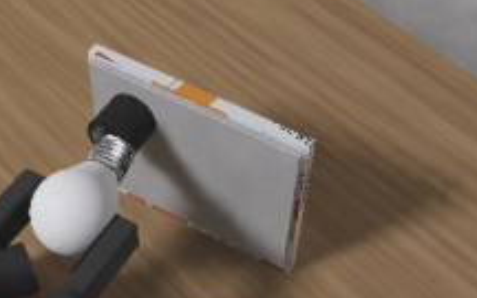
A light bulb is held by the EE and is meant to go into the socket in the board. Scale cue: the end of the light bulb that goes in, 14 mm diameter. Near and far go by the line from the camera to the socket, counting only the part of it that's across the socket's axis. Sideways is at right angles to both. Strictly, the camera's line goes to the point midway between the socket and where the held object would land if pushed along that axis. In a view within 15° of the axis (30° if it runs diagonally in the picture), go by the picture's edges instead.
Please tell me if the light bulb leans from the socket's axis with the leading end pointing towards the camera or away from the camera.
away

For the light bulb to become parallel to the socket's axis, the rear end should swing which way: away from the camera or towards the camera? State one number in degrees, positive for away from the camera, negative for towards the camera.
10.9

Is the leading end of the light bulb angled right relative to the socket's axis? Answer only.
no
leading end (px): [116, 150]
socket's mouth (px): [109, 142]
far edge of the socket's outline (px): [102, 150]
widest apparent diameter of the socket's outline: 44 px
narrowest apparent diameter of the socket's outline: 22 px
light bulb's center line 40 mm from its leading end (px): [60, 233]
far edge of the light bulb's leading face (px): [108, 160]
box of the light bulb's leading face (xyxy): [98, 134, 135, 165]
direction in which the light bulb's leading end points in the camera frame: [0.34, -0.61, 0.71]
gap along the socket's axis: 1.5 mm
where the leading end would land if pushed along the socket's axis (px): [119, 147]
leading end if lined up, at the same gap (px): [107, 145]
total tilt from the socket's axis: 12.0 degrees
